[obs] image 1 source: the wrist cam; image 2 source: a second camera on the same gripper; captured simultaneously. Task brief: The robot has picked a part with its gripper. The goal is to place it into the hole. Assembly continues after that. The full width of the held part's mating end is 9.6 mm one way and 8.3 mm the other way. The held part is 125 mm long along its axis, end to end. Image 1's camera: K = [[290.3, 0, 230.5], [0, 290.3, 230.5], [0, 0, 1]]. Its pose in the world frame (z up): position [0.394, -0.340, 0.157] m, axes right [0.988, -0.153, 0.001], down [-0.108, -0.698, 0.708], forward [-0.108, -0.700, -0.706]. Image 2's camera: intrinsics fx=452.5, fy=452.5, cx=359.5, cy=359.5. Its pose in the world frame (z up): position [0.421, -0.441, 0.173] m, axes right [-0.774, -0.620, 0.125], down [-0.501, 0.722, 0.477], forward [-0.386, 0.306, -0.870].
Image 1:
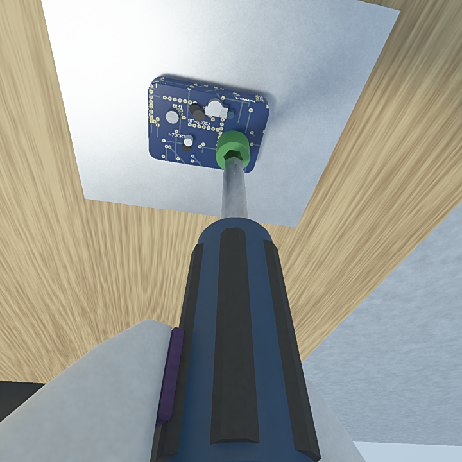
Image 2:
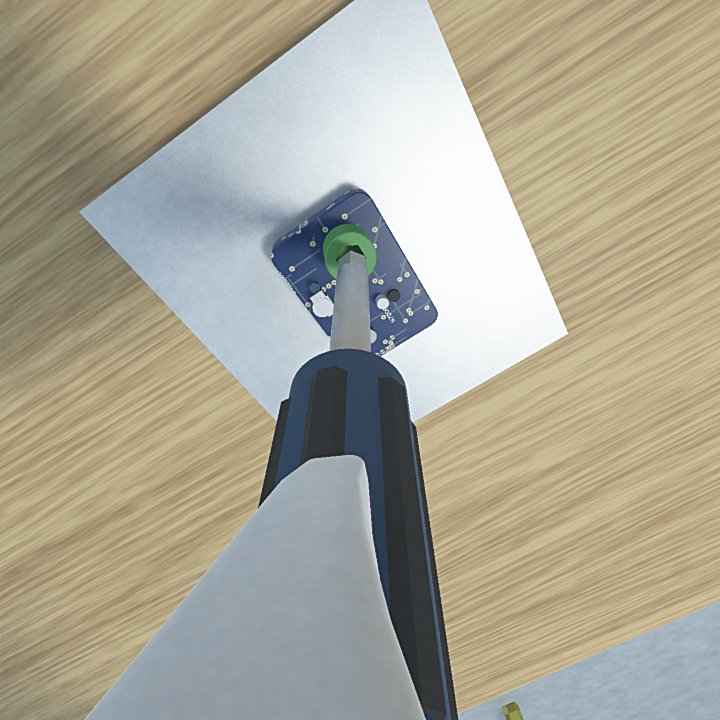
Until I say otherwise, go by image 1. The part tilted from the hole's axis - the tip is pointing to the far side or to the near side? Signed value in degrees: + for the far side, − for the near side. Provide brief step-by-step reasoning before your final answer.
Tip at [233, 165]
50 mm back along its center line: [234, 221]
If it were straight, that would be at [234, 239]
The difference has a component of 16.6 px to the near side
At about 1.96 px/mm, that's 16.6 / 1.96 = 8.5 mm
Its rear end leans asin(8.5 / 50) = 10° that way, so its tip points to the far side
=> 10
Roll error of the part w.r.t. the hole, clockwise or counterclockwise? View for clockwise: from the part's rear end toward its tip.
Clockwise
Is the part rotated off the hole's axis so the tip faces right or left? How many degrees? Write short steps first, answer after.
Tip at [233, 165]
50 mm back along its center line: [234, 221]
If it were straight, that would be at [234, 239]
The difference has a component of 0.3 px right
At about 2.77 px/mm, that's 0.3 / 2.77 = 0.1 mm
Its rear end leans asin(0.1 / 50) = 0° that way
=> 0 degrees
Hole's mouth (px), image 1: [233, 158]
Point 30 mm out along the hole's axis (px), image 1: [233, 194]
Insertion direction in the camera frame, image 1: [0.00, -0.71, 0.71]
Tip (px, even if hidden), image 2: [352, 264]
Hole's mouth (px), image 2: [351, 258]
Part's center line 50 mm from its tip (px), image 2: [350, 352]
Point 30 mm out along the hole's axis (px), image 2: [362, 289]
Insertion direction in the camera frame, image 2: [-0.13, -0.48, 0.87]
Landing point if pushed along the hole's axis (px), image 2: [350, 258]
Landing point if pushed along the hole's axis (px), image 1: [233, 158]
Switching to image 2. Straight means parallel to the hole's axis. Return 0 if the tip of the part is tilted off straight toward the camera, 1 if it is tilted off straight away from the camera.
0
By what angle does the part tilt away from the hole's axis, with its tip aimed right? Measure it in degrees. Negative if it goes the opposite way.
9
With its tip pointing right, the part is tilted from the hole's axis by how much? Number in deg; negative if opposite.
9
